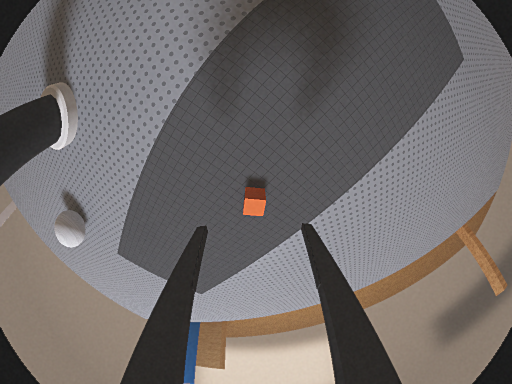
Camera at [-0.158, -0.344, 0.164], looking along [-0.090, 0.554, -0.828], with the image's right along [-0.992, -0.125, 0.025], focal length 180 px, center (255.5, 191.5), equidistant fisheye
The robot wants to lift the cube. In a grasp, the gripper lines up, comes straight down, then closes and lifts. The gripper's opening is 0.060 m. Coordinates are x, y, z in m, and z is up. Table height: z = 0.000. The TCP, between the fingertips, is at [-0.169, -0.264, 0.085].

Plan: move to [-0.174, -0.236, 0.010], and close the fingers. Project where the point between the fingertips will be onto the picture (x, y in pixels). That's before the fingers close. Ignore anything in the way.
[254, 195]

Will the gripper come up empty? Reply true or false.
false

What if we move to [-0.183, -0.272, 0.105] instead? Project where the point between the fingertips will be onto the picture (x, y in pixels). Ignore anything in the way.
[283, 246]

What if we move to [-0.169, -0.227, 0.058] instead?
[248, 235]

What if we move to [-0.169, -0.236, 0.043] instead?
[249, 216]

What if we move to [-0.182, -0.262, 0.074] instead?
[272, 219]

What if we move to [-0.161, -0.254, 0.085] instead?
[240, 237]

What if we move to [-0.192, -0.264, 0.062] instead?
[283, 208]

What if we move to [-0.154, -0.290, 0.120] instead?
[224, 243]

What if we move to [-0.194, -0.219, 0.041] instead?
[273, 229]
